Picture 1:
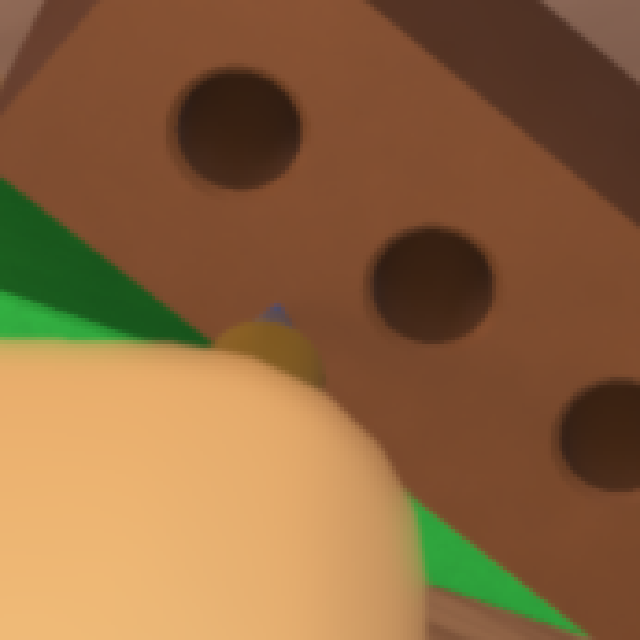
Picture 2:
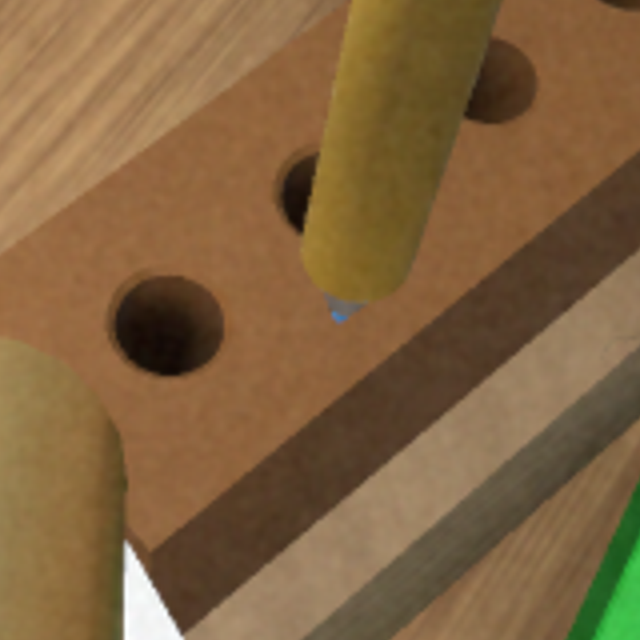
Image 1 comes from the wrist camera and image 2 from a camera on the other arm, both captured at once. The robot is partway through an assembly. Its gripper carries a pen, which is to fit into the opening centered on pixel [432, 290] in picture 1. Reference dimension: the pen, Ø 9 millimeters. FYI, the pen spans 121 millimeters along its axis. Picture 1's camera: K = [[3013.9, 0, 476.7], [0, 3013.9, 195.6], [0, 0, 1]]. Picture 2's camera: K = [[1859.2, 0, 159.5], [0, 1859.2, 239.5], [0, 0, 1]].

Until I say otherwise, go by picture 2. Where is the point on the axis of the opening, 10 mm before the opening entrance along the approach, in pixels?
(348, 138)
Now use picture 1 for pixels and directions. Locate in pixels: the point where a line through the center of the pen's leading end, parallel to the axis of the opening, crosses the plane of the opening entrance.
(277, 309)
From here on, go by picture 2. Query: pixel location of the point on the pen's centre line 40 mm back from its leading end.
(404, 77)
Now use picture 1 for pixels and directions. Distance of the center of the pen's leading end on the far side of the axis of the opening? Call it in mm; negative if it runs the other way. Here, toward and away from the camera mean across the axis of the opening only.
3.0
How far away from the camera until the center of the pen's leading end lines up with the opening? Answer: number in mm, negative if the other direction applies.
-3.0
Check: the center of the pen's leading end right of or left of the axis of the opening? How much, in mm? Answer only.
left, 11.8 mm
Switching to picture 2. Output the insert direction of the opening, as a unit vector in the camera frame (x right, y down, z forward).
[-0.03, 0.45, 0.89]
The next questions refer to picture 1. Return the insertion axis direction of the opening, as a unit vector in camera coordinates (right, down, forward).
[0.00, -0.34, 0.94]
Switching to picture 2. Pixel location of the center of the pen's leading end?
(339, 317)
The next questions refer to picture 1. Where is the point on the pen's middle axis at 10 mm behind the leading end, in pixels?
(266, 360)
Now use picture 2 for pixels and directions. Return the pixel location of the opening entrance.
(334, 193)
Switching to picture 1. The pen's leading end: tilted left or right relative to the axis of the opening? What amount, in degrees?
right, 1°
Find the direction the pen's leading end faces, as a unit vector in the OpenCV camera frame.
[0.02, -0.34, 0.94]
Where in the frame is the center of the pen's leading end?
(277, 310)
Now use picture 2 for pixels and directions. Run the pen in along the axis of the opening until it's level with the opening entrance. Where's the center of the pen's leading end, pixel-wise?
(339, 318)
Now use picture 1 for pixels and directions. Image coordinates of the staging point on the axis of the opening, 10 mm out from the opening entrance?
(430, 341)
